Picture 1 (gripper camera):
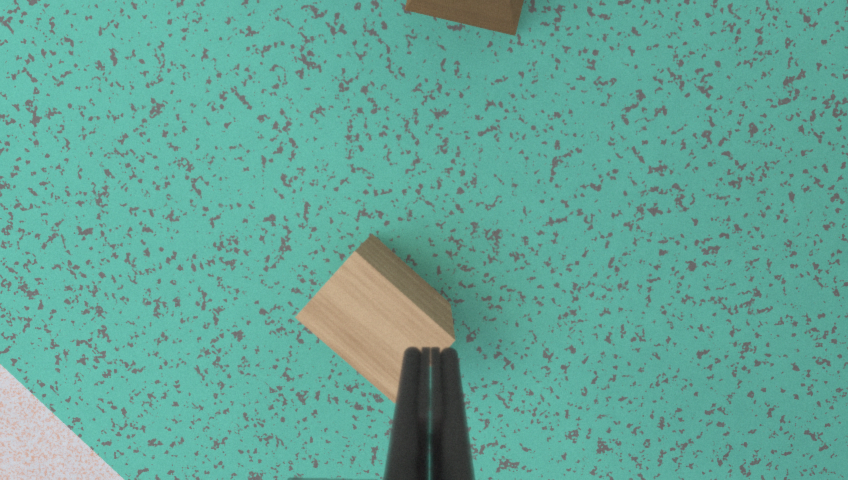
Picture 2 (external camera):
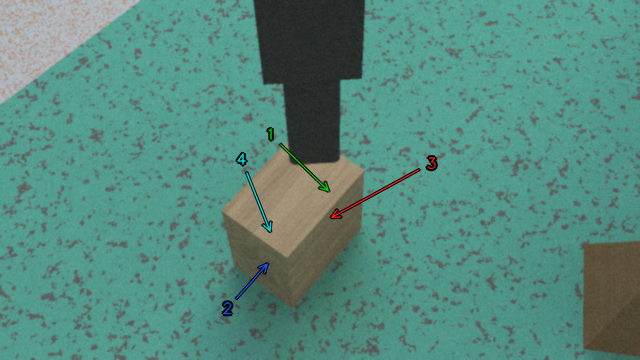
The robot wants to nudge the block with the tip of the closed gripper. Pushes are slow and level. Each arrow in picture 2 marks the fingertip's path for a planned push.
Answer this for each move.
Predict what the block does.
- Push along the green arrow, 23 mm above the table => It slides, and turns clockwise by about 35° (seen from above).
